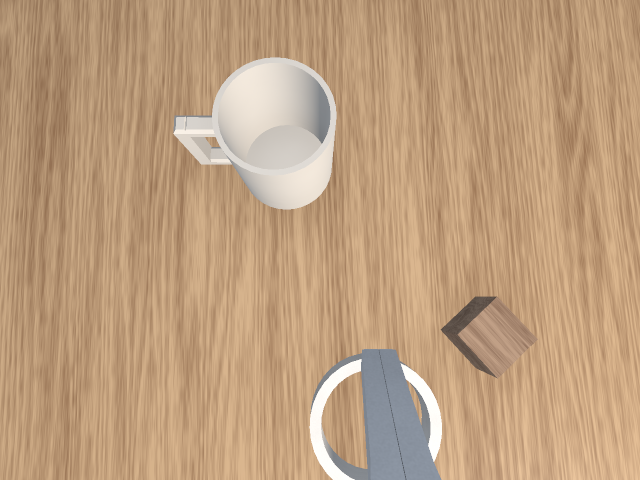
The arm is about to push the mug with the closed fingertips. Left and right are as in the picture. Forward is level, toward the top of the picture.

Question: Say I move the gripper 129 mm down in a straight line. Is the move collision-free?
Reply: Yes.
